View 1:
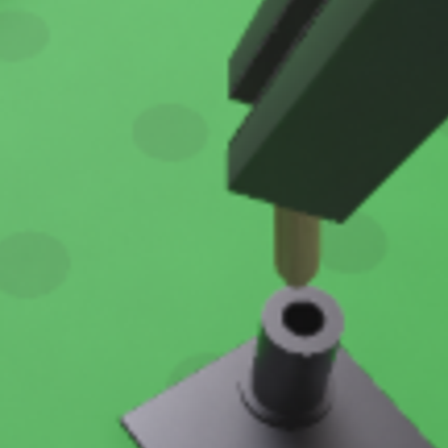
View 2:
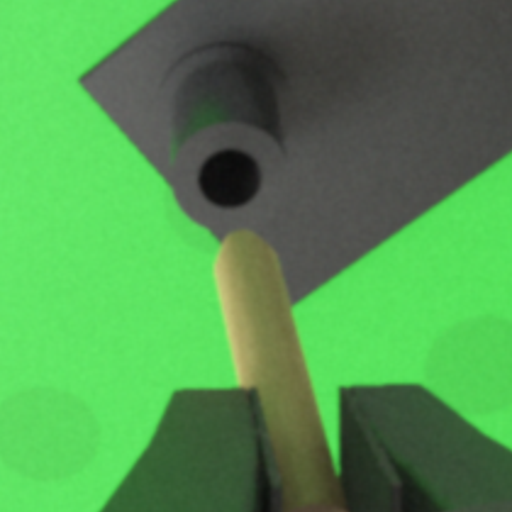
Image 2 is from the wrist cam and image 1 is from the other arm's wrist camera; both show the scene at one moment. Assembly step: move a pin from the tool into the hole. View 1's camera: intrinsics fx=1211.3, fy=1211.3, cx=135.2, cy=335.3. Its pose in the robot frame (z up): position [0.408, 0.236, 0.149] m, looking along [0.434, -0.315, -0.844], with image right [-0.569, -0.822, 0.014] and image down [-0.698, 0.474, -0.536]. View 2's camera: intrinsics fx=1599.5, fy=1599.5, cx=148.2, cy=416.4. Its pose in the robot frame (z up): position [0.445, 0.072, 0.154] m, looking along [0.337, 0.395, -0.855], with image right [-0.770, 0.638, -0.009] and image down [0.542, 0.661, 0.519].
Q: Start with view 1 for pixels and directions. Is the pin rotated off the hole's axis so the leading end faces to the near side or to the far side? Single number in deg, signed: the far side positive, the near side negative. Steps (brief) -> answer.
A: If it were straight, the pin would be seen about 36° from end-on
It's seen about 30° from end-on
Its tail end leans 36 - 30 = 6° to the near side, so its leading end points to the far side
=> +6
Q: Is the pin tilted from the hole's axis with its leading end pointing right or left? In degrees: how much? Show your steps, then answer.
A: Leading end at (297, 277)
10 mm back along its center line: (297, 247)
If it were straight, that would be at (304, 242)
The difference has a component of 6.3 px left
At about 6.06 px/mm, that's 6.3 / 6.06 = 1.0 mm
Its tail end leans asin(1.0 / 10) = 6° that way, so its leading end points right
=> 6 degrees right
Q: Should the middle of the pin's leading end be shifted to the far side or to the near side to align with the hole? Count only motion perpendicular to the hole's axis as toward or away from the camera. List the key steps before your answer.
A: View 1: leading end at (297, 277), hole at (303, 318)
View 2: leading end at (241, 246), hole at (229, 178)
Let g be the gap along the axis, d the offset away from view 1's camera, and s the offset to the right in view 1
s ≈ -2.6 mm
In view 1 it looks 6.6 mm out along the axis: 0.56 g + 0.83 d + 0.01 s = 6.6
In view 2 it looks 0.7 mm across the axis (right is positive): -0.96 d + 0.27 s = 0.7
Solving: g = 14.0 mm, d = -1.5 mm
=> Far side
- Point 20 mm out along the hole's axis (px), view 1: (318, 253)
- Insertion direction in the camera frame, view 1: [-0.01, 0.54, 0.84]
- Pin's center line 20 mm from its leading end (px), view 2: (265, 342)
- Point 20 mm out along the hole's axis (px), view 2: (235, 246)
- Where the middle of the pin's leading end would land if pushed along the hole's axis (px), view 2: (236, 199)
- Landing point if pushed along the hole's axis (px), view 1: (287, 321)
